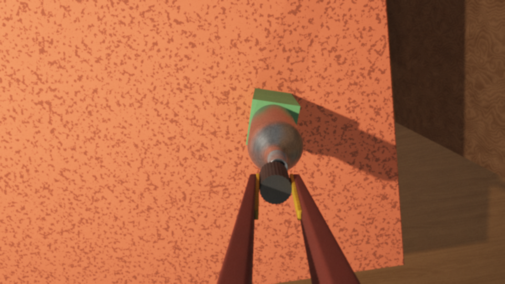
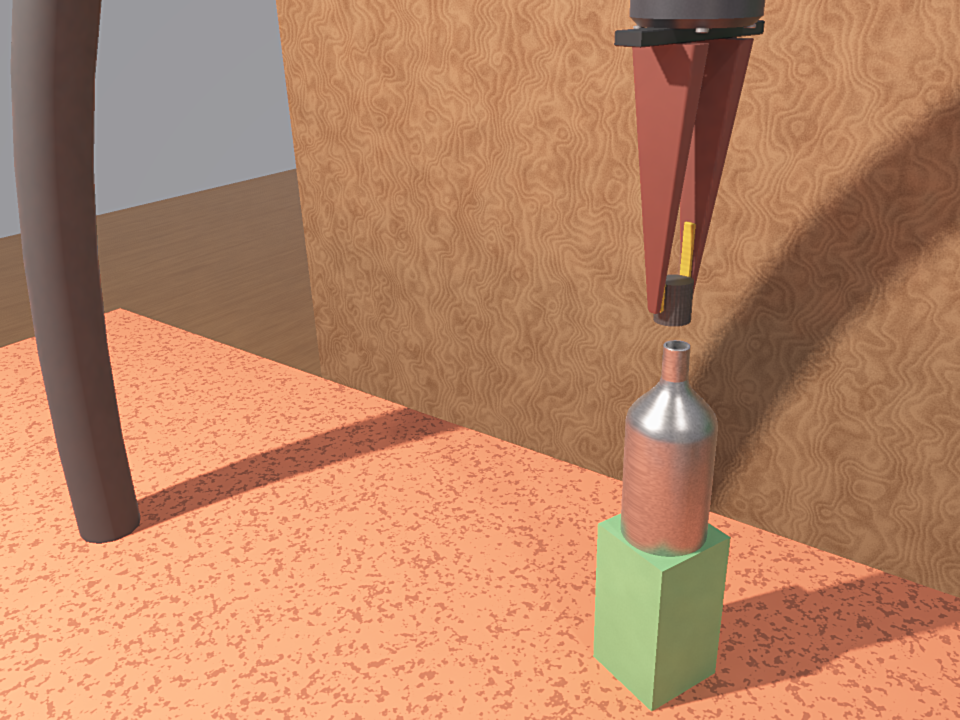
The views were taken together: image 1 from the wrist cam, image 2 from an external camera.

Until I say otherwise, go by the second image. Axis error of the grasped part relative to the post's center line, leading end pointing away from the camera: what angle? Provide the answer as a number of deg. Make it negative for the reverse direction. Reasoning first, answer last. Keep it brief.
Leading end at (672, 320)
20 mm back along its center line: (674, 281)
If it were straight, that would be at (674, 281)
The difference has a component of 0.4 px farther from the camera
At about 0.67 px/mm, that's 0.4 / 0.67 = 0.6 mm
Its back end leans asin(0.6 / 20) = 2° that way, so its leading end points closer to the camera
Final answer: -2
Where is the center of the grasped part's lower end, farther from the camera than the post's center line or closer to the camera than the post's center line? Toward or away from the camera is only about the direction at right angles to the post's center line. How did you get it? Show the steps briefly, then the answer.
The second image: leading end at (672, 320), post at (677, 345)
The first image: leading end at (273, 174), post at (278, 167)
Let g be the gap along the axis, d the offset away from the second image's camera, and s the offset to the right in the second image
s ≈ -3.3 mm
In the second image it looks 12.1 mm out along the axis: 0.92 g + 0.39 d = 12.1
In the first image it looks -3.5 mm across the axis (right is positive): 0.89 d + 0.45 s = -3.5
Solving: g = 14.1 mm, d = -2.3 mm
Final answer: closer
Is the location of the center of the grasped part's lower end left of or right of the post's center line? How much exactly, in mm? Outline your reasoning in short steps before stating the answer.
Leading end at (672, 320), post at (677, 345)
Gap along the axis ≈ 14.1 mm
Pushed straight on, it lands at (670, 346)
Its miss has a component of 6.7 px left
Scale that way ≈ 2.05 px/mm
Offset = 6.7 / 2.05 = 3.3 mm
Final answer: 3.3 mm left
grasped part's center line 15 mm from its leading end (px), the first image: (275, 185)
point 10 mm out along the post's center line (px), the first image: (279, 174)
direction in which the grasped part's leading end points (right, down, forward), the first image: [0.01, -0.27, 0.96]
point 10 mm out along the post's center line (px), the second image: (678, 326)
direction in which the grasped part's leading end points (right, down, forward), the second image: [0.03, 0.92, 0.39]
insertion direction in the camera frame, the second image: [0.03, 0.91, 0.41]
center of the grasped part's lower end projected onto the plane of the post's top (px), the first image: (272, 165)
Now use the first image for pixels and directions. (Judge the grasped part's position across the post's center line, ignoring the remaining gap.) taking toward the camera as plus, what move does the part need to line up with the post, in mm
-1.8 mm
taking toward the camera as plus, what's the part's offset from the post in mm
+1.8 mm
